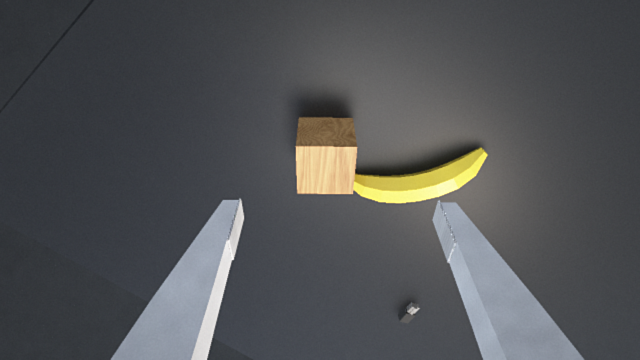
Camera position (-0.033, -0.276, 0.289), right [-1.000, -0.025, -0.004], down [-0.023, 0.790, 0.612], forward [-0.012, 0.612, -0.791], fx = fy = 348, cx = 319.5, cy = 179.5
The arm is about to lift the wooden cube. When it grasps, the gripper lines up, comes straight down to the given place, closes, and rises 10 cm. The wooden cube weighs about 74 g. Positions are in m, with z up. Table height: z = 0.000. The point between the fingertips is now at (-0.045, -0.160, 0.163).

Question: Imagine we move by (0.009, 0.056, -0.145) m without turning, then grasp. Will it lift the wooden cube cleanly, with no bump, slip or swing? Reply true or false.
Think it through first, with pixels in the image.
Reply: Open fingertips: (268, 146) and (370, 147)
Their height above the table: 0.018 m
Way in: clear.
The fingers overlap it by 0.032 m from their tips.
Width at the pads: 0.049 m
Once gripped, the pads press on it head-on.
Weight: about 74 g
Center of mass: (325, 155), 0.005 m horizontally from the middle of where it's gripped
The pads can hold that.
Answer: true
